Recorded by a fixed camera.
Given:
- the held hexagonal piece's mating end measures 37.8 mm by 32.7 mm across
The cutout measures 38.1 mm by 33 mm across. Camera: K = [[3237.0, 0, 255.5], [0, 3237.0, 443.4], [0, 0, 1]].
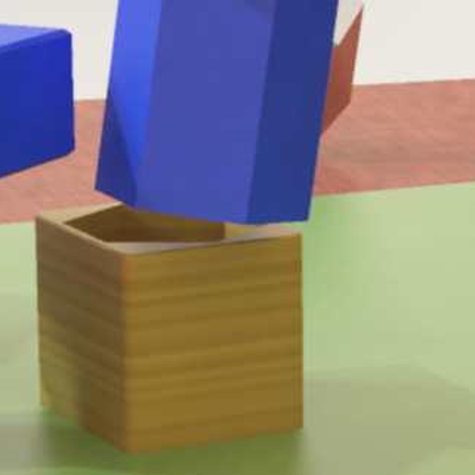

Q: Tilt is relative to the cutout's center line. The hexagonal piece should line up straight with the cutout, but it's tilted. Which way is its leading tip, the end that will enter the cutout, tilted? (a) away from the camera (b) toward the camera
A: b
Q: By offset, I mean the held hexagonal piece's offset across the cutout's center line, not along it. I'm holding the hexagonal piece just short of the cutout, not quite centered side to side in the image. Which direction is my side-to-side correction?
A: Leftward.
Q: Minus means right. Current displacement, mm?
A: -6.1 mm
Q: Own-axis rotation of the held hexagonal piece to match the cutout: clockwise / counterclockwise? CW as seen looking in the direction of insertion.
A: Counterclockwise
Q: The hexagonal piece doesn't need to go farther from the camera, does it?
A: Yes, it does.
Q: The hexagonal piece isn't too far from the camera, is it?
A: No, it isn't.
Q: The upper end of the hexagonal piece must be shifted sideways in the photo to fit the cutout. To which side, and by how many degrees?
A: Left, 8.3°
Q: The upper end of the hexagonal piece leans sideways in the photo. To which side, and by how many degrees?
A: Right, 8.3°
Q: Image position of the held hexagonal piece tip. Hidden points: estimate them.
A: [201, 205]
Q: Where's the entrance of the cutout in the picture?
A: [166, 222]
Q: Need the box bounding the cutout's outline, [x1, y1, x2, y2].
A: [66, 203, 266, 242]
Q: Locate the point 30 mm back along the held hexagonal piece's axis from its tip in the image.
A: [223, 33]
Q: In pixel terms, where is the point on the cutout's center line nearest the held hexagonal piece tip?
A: [166, 186]
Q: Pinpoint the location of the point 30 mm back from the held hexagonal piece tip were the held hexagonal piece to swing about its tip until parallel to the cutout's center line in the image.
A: [198, 33]
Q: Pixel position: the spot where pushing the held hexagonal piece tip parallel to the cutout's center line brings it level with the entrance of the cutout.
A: [201, 242]
